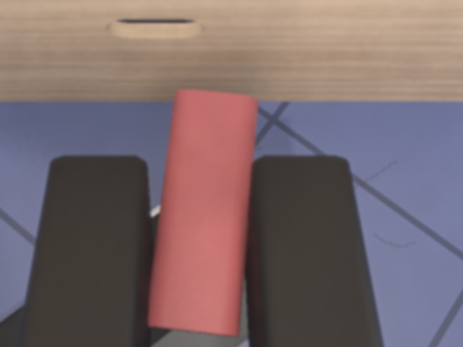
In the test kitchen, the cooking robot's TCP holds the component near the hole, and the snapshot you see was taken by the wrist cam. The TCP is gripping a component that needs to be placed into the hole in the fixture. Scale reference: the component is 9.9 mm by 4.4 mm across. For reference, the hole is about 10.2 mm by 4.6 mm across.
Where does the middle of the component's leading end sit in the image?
(216,98)

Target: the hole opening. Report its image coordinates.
(155,28)

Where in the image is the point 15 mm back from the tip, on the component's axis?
(202,227)

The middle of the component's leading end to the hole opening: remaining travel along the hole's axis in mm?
2.9 mm

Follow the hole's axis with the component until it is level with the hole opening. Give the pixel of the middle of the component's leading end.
(216,75)

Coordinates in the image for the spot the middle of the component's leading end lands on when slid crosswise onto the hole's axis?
(154,54)

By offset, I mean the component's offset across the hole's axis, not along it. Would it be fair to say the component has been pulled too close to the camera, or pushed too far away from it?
pushed

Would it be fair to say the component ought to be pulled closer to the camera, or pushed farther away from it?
pulled
